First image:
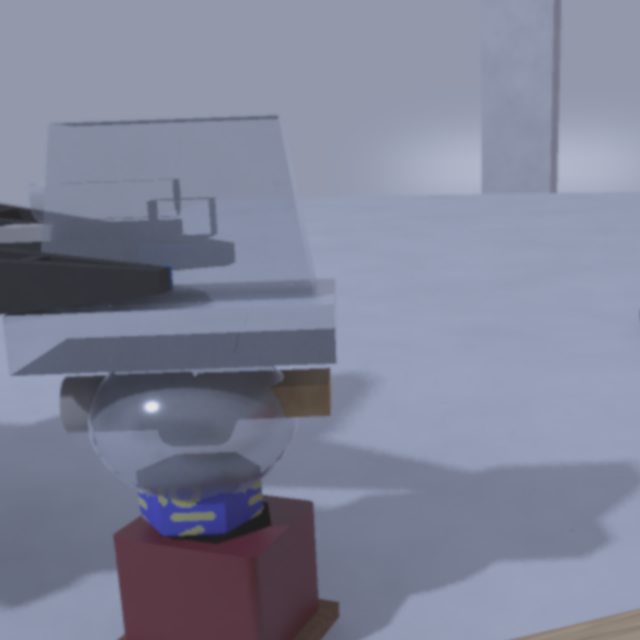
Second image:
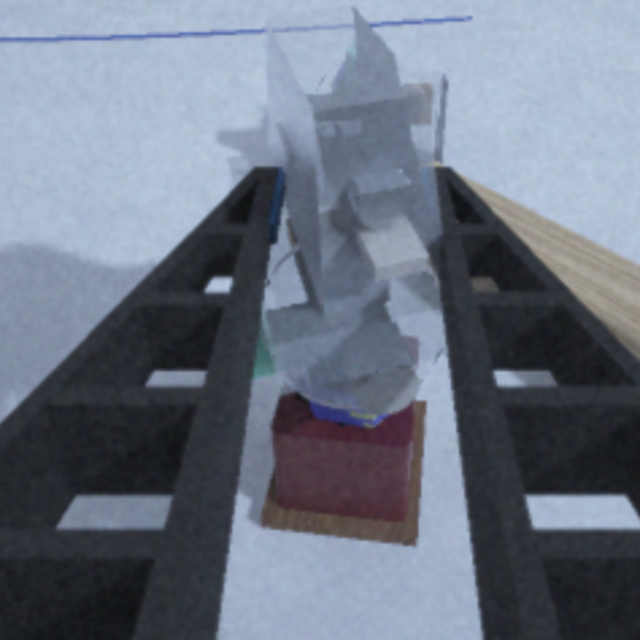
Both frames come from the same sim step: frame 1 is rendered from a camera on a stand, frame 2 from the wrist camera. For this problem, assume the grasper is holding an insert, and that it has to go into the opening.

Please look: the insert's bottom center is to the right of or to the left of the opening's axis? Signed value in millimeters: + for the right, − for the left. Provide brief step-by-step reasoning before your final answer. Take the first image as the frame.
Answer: Bottom at (202, 515), opening at (216, 518)
Gap along the axis ≈ 1.2 mm
Pushed straight in, it lands at (202, 521)
Its miss has a component of 14.0 px to the left
Scale that way ≈ 4.94 px/mm
Offset = 14.0 / 4.94 = 2.8 mm
=> -2.8

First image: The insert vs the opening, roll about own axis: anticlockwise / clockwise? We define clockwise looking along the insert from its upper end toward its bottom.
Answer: Anticlockwise

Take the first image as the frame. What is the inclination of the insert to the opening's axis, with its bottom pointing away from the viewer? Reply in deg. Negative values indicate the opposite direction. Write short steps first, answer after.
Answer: If it were straight, the insert would be seen about 67° from end-on
It's seen about 70° from end-on
Its upper end leans 70 - 67 = 3° away from the viewer, so its bottom points toward the viewer
=> -3
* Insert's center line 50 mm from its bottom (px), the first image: (182, 270)
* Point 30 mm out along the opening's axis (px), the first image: (204, 378)
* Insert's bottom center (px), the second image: (357, 385)
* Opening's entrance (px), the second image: (349, 381)
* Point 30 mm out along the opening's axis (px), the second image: (349, 275)
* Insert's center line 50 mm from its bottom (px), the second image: (345, 193)
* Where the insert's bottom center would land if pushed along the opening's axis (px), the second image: (357, 389)

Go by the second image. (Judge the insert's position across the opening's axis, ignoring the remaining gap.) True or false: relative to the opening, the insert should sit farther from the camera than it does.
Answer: True

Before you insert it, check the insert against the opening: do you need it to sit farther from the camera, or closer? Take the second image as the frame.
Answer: Farther
